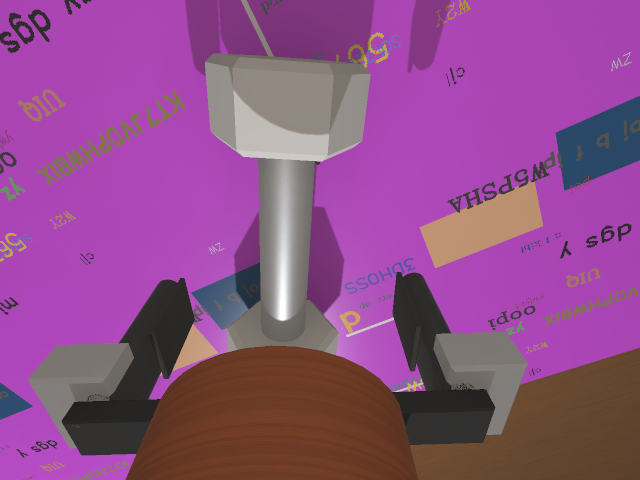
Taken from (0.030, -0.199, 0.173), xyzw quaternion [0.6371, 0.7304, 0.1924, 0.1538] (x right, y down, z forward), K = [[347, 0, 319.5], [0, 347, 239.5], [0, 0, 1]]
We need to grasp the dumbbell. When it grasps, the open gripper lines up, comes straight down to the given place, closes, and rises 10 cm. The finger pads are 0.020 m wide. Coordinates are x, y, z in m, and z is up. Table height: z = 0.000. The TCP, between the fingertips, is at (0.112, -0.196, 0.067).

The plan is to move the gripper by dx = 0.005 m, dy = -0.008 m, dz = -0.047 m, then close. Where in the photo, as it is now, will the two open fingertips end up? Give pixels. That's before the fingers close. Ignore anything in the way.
(203, 248) and (357, 243)

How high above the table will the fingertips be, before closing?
0.020 m

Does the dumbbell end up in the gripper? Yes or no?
Yes

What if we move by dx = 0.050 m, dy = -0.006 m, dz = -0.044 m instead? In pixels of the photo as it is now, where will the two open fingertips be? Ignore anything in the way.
(206, 318) and (345, 314)

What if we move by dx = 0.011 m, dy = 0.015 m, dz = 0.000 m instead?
(229, 323) and (424, 318)
